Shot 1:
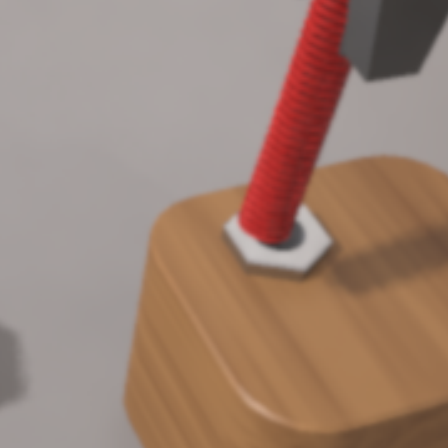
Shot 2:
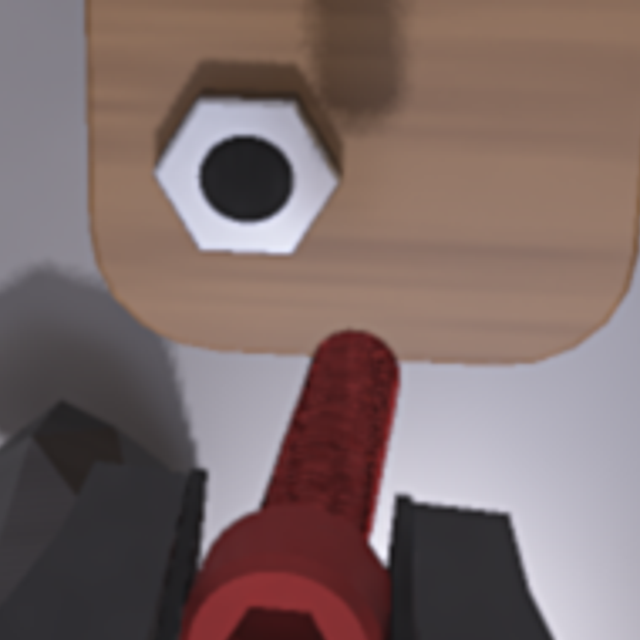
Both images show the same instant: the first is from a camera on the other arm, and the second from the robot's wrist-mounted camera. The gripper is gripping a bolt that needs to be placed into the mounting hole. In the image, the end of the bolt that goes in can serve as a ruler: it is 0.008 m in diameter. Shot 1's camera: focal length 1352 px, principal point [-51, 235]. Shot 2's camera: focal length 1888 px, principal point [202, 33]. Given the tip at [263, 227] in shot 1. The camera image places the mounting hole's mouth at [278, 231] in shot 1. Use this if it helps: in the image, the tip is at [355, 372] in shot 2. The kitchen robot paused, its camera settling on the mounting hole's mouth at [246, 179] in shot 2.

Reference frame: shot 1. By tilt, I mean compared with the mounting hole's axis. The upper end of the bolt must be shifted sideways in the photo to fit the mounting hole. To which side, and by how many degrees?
Left, 5°
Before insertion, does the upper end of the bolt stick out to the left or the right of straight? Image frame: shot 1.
right
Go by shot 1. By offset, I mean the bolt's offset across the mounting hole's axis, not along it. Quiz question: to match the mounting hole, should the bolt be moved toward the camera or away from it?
Away from it
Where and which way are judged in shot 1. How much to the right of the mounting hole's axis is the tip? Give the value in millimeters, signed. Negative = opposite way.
-2
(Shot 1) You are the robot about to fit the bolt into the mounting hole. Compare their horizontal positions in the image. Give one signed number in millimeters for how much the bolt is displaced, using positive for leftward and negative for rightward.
+2 mm
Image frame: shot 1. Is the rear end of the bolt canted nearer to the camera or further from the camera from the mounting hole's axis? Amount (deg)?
8° further
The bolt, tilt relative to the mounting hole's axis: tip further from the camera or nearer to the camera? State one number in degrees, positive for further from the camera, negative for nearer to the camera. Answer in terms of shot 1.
-8
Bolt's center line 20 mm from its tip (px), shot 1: [305, 110]
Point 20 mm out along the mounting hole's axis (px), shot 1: [303, 135]
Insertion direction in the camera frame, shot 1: [-0.01, 0.71, 0.70]
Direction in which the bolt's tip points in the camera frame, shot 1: [-0.14, 0.78, 0.61]
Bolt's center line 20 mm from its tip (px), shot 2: [330, 466]
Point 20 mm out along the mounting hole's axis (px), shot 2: [224, 278]
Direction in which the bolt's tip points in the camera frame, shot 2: [0.17, -0.17, 0.97]
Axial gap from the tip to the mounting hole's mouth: 14 mm
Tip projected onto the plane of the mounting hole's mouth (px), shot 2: [360, 296]
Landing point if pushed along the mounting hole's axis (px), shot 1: [246, 294]
